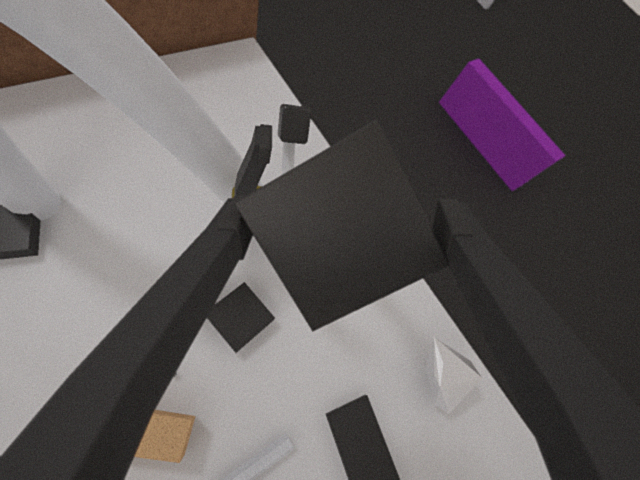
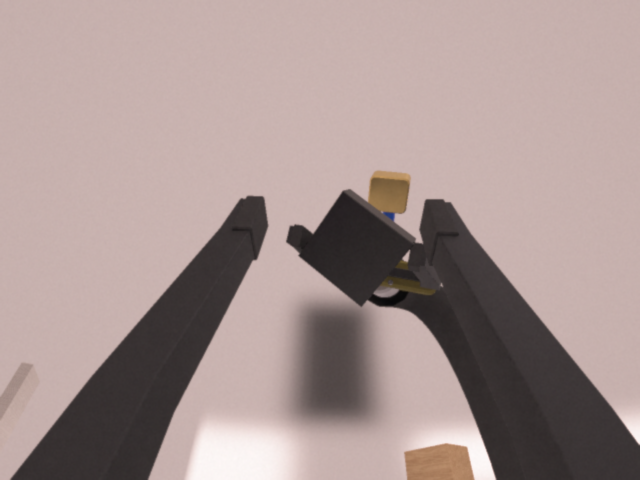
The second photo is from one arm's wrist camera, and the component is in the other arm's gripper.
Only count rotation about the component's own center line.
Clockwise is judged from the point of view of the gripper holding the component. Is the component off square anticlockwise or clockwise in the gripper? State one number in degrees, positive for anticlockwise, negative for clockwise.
30

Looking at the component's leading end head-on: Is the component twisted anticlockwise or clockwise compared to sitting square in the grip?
clockwise

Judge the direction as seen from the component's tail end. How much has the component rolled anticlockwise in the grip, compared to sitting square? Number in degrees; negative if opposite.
30

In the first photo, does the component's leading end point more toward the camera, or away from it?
away

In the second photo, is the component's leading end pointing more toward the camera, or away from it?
toward
